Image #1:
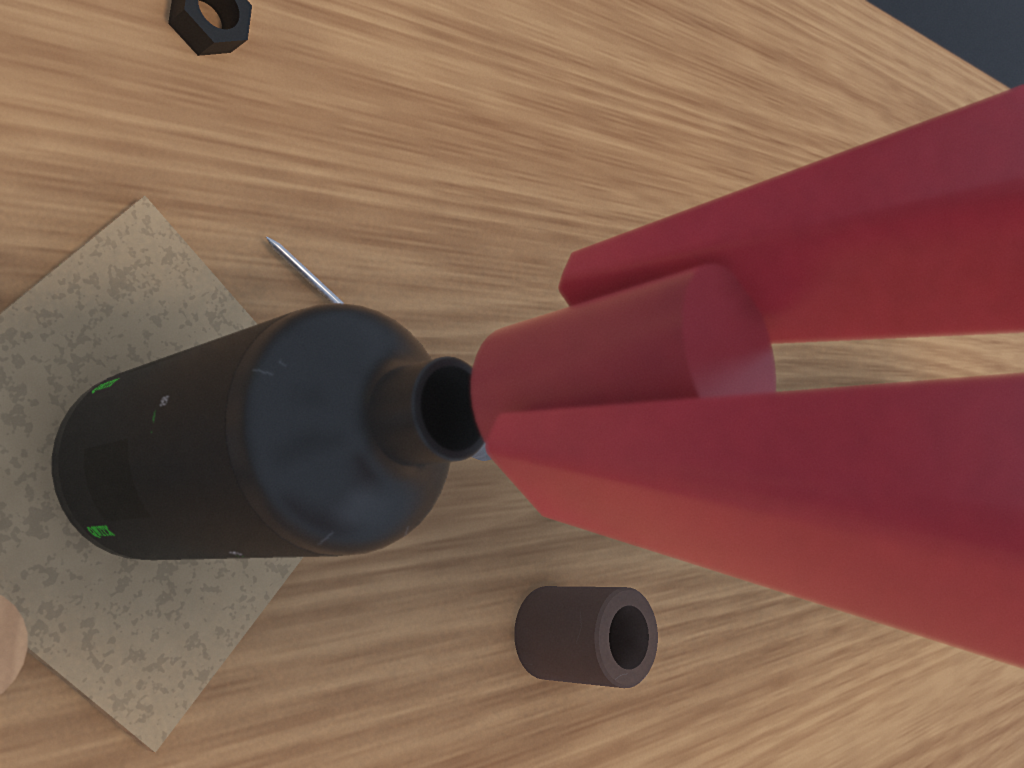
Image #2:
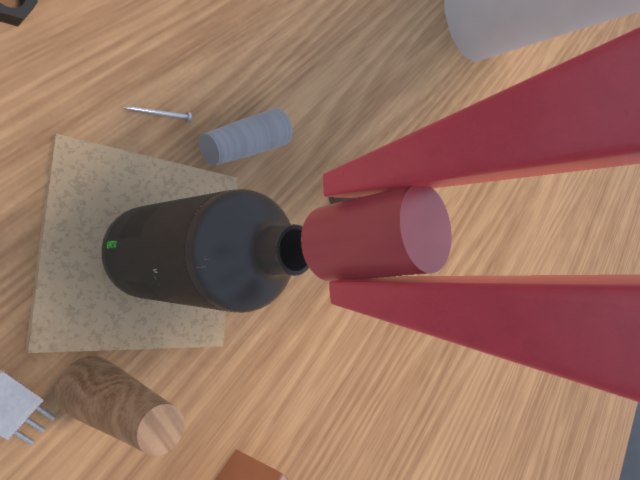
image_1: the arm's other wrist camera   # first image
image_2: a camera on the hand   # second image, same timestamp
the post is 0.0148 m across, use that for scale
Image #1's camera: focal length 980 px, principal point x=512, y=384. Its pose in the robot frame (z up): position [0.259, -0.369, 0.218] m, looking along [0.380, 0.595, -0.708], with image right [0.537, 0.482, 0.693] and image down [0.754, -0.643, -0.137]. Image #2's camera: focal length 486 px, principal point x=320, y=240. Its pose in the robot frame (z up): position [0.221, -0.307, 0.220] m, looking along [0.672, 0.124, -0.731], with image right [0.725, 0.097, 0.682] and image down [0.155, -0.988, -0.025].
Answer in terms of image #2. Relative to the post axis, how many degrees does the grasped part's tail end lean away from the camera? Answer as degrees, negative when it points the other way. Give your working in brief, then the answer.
Leading end at x=328, y=243
30 mm back along its center line: x=421, y=228
If it were straight, that would be at x=420, y=241
The difference has a component of 2.1 px further from the camera
At about 2.58 px/mm, that's 2.1 / 2.58 = 0.8 mm
Its tail end leans asin(0.8 / 30) = 2° that way, so its leading end points nearer to the camera
=> 2
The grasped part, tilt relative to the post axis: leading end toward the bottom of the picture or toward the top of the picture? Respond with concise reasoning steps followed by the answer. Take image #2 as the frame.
Leading end at x=328, y=243
30 mm back along its center line: x=421, y=228
If it were straight, that would be at x=420, y=241
The difference has a component of 12.5 px toward the top of the picture
At about 4.38 px/mm, that's 12.5 / 4.38 = 2.9 mm
Its tail end leans asin(2.9 / 30) = 6° that way, so its leading end points toward the bottom of the picture
=> Down
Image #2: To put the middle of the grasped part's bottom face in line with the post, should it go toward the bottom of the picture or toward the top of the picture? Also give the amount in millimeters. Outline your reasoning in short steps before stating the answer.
Leading end at x=328, y=243, post at x=296, y=249
Gap along the axis ≈ 10.7 mm
Pushed straight on, it lands at x=302, y=244
Its miss has a component of 5.3 px toward the top of the picture
Scale that way ≈ 3.48 px/mm
Offset = 5.3 / 3.48 = 1.5 mm
=> Down, 1.5 mm
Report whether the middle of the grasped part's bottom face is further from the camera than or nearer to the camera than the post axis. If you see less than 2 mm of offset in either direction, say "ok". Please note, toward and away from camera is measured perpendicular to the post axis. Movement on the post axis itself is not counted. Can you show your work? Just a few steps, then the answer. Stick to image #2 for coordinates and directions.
Image #2: leading end at x=328, y=243, post at x=296, y=249
Image #1: leading end at x=523, y=401, post at x=454, y=408
Let g be the gap along the axis, d the offset away from image #2's camera, and s the offset downward in image #2
s ≈ -1.5 mm
In image #2 it looks 8.8 mm out along the axis: 0.65 g + 0.76 d + 0.01 s = 8.8
In image #1 it looks 0.8 mm across the axis (down is positive): 0.73 d + 0.68 s = 0.8
Solving: g = 10.6 mm, d = 2.5 mm
=> Further
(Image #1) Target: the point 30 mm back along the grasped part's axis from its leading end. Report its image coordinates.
x=719, y=354
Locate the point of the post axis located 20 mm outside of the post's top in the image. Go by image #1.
x=558, y=389
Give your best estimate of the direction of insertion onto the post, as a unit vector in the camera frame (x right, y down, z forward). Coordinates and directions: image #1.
[-0.69, 0.14, 0.71]
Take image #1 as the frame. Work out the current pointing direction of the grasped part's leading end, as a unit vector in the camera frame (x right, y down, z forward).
[-0.74, 0.19, 0.64]
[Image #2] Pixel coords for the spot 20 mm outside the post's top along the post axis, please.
x=346, y=249
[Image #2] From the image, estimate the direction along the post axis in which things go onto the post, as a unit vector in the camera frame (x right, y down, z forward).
[-0.68, 0.02, 0.73]
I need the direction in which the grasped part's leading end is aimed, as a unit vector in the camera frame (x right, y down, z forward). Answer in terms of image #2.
[-0.70, 0.12, 0.71]
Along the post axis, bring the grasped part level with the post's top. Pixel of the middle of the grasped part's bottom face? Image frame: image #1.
x=470, y=411
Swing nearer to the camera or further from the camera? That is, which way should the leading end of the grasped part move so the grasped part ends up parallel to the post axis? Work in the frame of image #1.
Further
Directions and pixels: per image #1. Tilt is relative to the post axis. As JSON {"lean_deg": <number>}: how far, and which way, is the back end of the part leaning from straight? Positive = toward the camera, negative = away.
{"lean_deg": -5}
